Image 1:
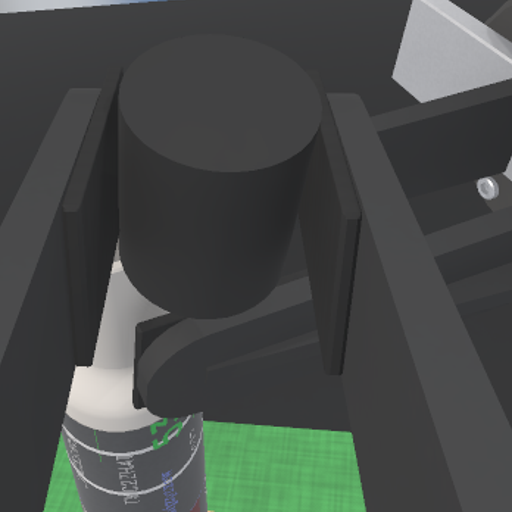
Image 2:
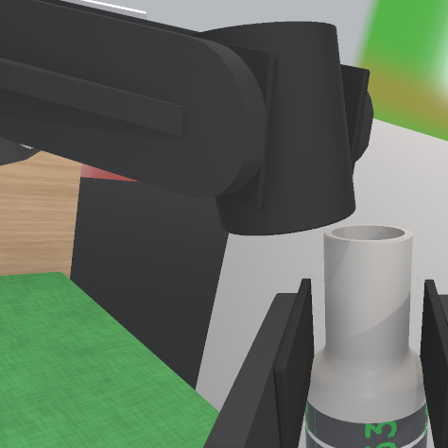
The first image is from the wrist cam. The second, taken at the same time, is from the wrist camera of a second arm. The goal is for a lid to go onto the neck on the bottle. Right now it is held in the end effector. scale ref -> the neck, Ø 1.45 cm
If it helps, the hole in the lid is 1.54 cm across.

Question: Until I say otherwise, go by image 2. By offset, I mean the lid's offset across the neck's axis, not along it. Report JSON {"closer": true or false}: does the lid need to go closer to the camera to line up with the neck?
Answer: {"closer": false}

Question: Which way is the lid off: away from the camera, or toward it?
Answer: toward

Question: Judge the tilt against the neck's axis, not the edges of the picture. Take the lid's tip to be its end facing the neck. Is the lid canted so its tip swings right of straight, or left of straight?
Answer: Right

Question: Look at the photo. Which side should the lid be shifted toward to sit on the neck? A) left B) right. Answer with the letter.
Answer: B

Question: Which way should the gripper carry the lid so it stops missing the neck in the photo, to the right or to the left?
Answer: It should carry it to the right.

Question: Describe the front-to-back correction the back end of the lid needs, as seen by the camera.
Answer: Leaning away from the camera

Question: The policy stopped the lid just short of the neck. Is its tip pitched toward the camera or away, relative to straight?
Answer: Its tip is pitched away from the camera.

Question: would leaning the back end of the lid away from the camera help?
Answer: yes
